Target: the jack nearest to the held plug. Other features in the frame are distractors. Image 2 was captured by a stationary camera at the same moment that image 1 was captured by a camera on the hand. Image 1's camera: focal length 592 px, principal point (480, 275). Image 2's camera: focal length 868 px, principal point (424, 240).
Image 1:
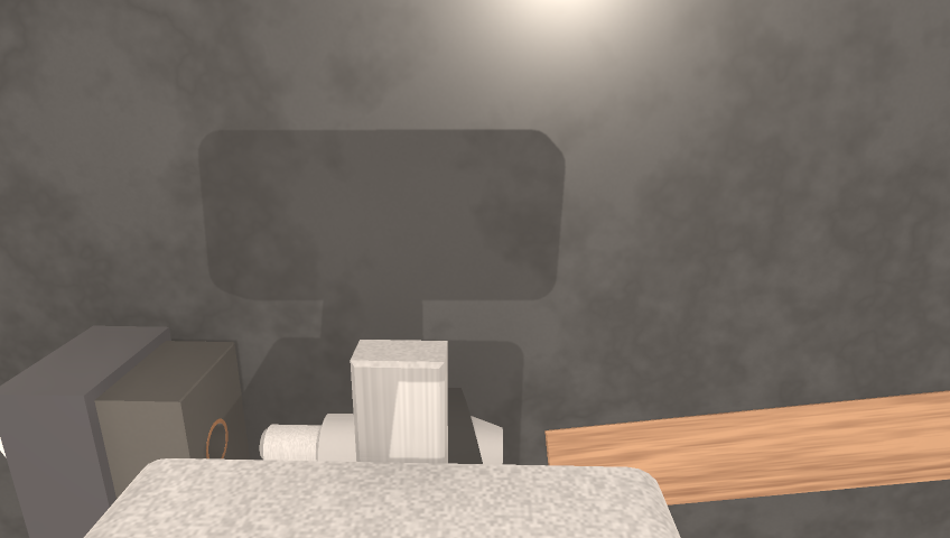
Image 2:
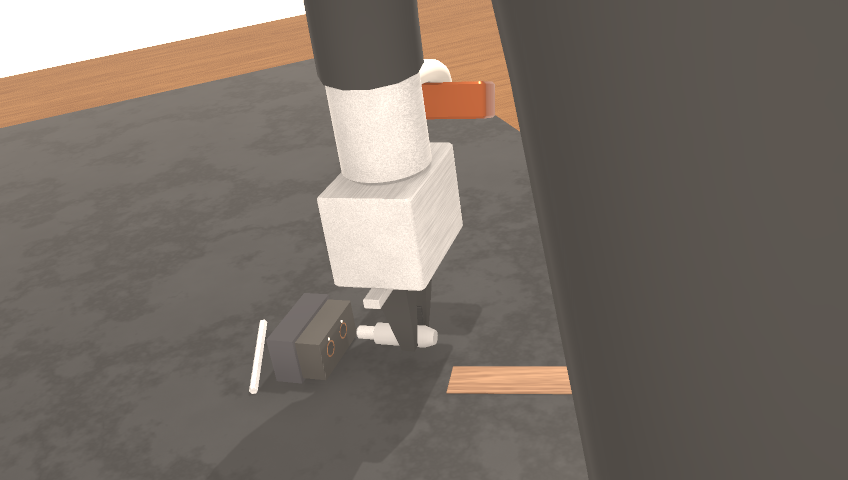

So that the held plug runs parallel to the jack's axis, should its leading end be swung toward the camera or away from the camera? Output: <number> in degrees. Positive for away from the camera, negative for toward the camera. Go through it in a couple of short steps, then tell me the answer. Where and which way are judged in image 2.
Leading end at (358, 331)
50 mm back along its center line: (430, 337)
If it were straight, that would be at (430, 337)
The difference has a component of 0.0 px away from the camera
At about 0.51 px/mm, that's 0.0 / 0.51 = 0.0 mm
Its back end leans asin(0.0 / 50) = 0° that way
=> 0
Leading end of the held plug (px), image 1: (264, 443)
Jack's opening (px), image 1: (217, 443)
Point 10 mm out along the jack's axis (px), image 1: (261, 444)
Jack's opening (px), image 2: (343, 330)
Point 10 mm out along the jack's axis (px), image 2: (357, 331)
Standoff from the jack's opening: 10.6 mm
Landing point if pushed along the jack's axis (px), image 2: (343, 330)
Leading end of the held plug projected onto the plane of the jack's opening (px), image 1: (217, 443)

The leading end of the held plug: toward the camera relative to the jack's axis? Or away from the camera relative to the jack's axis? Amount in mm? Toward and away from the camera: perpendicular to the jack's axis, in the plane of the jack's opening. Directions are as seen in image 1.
Away, 0.1 mm
